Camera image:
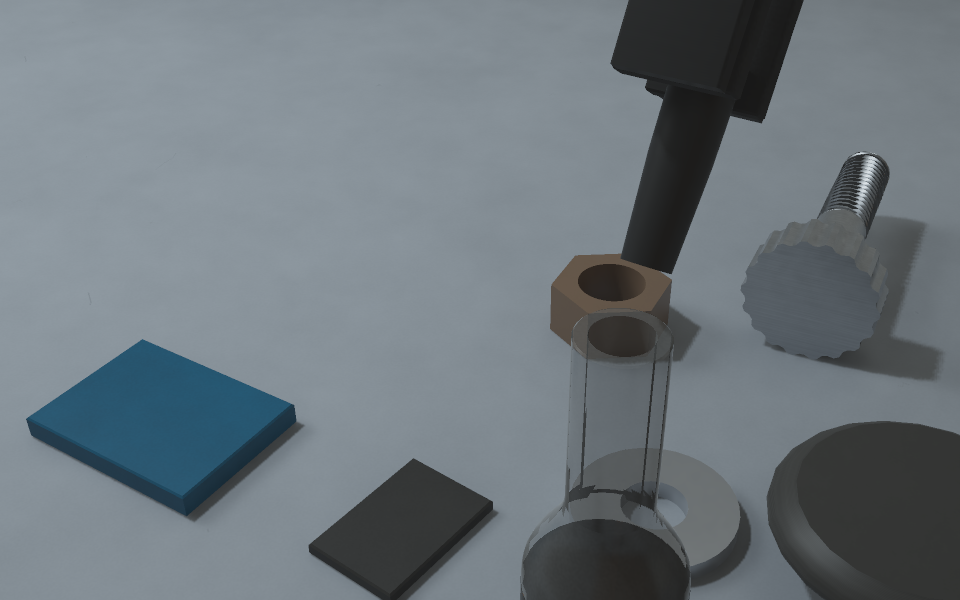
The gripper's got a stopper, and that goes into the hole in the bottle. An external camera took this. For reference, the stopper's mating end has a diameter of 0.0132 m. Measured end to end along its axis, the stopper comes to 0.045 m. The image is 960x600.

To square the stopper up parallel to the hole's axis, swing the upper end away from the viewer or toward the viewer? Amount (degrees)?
toward, 31°
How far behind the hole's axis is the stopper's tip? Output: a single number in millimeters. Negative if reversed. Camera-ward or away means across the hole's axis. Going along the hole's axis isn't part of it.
8.2
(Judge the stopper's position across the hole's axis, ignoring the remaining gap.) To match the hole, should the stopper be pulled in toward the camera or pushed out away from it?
Pulled in
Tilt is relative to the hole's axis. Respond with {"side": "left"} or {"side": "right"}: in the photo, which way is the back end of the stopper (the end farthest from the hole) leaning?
{"side": "right"}
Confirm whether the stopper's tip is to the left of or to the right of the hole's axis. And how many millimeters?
right, 3.5 mm
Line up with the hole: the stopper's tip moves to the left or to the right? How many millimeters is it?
left, 3.5 mm
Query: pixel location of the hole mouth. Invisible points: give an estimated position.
(622, 335)
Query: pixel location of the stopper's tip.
(645, 266)
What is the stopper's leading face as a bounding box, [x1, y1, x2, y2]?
[620, 258, 671, 274]
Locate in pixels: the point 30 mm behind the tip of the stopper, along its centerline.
(692, 121)
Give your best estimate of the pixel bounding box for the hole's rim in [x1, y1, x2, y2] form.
[587, 315, 657, 356]
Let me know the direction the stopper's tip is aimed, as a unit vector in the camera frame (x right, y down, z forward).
[-0.29, 0.95, 0.10]
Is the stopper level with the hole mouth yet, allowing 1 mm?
no
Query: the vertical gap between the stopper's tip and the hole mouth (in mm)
11.7 mm
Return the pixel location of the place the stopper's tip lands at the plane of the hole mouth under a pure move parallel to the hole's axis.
(641, 314)
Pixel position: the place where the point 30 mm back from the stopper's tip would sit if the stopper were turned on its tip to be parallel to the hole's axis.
(657, 129)
